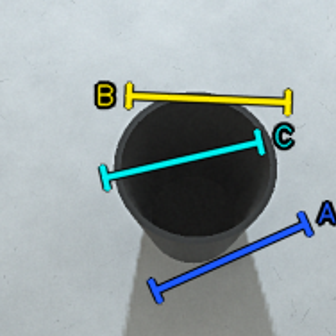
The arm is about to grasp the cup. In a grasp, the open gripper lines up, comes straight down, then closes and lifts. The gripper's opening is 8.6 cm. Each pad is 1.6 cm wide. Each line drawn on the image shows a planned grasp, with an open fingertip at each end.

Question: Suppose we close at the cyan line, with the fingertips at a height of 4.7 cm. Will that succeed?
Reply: Yes
